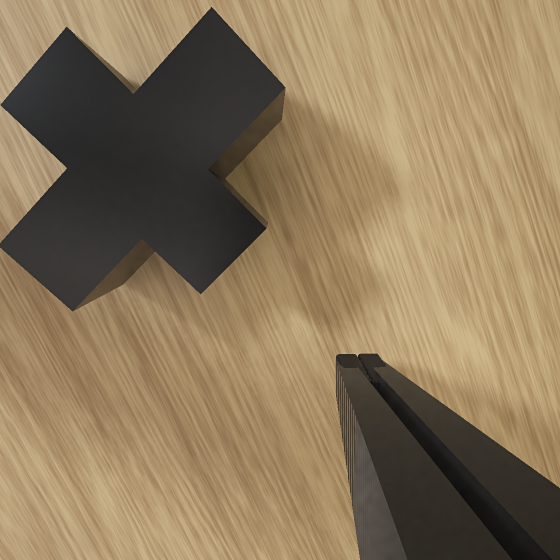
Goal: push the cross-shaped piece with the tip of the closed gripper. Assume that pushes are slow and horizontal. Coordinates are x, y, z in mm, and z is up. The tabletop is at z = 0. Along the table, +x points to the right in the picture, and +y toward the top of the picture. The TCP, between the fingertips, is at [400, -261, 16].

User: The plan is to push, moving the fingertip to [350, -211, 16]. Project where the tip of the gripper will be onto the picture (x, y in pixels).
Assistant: [190, 209]

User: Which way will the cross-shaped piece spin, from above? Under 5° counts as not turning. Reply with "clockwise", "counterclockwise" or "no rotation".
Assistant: no rotation

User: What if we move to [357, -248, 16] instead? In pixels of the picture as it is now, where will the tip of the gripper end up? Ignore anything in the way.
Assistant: [216, 331]

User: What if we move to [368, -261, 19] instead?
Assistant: [255, 378]
